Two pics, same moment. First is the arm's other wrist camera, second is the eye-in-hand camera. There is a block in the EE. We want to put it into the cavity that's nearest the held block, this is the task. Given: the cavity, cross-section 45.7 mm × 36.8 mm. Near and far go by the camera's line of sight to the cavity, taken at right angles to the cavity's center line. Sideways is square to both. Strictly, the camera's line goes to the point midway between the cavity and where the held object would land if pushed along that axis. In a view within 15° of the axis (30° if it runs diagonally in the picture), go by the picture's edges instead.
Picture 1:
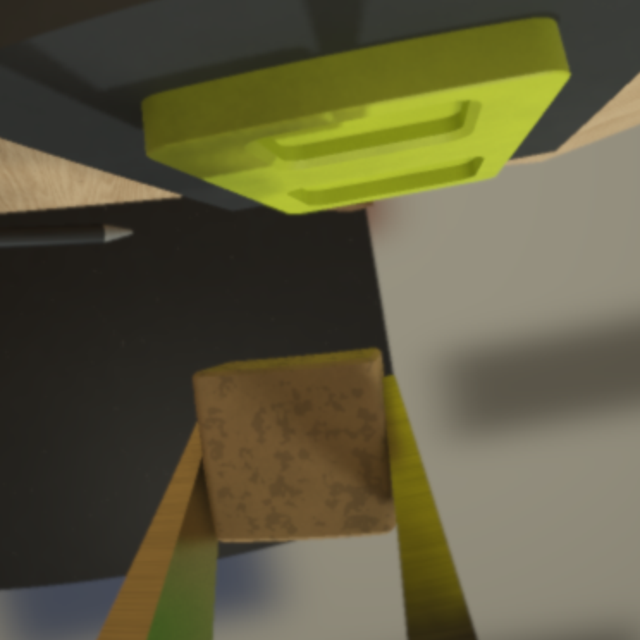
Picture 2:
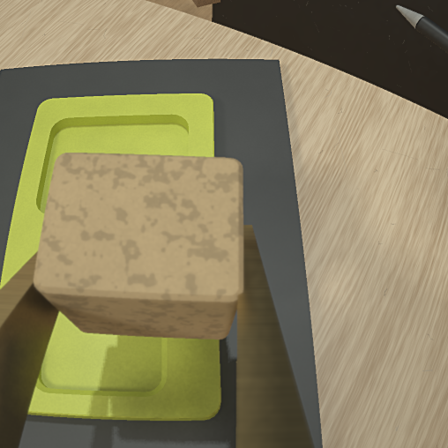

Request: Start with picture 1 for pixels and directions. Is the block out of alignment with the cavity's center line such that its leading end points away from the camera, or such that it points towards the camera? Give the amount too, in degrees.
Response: Away, 3°
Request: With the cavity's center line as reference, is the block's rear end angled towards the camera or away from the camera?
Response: Towards
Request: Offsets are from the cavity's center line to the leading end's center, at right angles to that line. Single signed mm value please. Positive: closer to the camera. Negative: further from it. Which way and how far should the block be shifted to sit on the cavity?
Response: 8
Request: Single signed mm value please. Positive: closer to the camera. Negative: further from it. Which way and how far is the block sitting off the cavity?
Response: -8
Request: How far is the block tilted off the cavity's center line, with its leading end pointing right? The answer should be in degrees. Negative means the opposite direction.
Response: +2
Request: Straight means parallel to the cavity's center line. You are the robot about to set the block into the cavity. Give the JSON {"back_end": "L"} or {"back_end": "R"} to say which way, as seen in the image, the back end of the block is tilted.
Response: {"back_end": "L"}
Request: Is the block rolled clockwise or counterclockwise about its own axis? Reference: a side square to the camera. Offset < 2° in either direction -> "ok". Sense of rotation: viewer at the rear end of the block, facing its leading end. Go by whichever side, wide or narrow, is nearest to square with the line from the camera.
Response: Counterclockwise
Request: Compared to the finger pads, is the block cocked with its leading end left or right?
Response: Right
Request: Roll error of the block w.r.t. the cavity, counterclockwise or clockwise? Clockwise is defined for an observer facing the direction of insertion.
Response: Clockwise
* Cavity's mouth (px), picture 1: (368, 140)
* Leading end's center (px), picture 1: (292, 360)
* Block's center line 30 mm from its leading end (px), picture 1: (307, 484)
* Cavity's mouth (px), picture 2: (98, 339)
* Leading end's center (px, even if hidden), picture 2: (155, 281)
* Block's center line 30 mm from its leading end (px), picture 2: (144, 237)
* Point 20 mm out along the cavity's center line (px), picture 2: (84, 323)
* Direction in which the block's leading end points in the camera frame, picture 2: [-0.10, 0.44, 0.89]
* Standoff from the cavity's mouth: 46 mm
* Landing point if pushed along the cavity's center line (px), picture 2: (169, 327)
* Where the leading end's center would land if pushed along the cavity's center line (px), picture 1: (262, 164)
